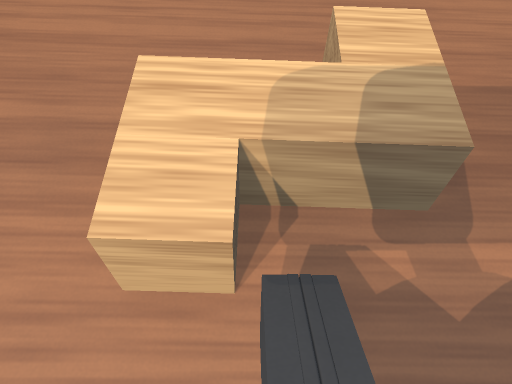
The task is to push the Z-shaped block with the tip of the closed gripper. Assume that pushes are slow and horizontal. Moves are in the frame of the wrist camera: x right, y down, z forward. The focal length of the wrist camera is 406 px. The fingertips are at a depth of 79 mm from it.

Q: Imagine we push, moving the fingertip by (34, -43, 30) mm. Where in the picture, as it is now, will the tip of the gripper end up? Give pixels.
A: (413, 113)

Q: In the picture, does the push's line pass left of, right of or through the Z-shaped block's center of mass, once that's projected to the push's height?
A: Right of it

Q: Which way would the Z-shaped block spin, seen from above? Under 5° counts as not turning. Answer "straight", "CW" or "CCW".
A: CCW

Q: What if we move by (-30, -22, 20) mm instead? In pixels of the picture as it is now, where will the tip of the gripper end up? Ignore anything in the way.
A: (167, 189)

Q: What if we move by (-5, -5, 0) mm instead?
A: (268, 279)
